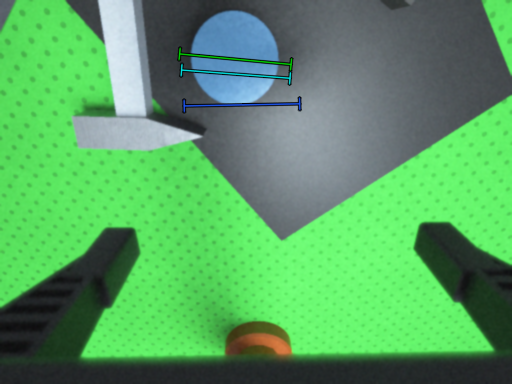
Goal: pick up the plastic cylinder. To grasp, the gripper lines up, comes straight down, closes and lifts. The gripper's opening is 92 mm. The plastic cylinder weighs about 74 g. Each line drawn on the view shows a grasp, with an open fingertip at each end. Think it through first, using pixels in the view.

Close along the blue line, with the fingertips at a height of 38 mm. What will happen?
Open fingertips: (184, 105) and (299, 103)
Way in: clear.
Between the pads: nothing. They close 16 mm short of it.
Answer: The fingers miss it, and close on air.
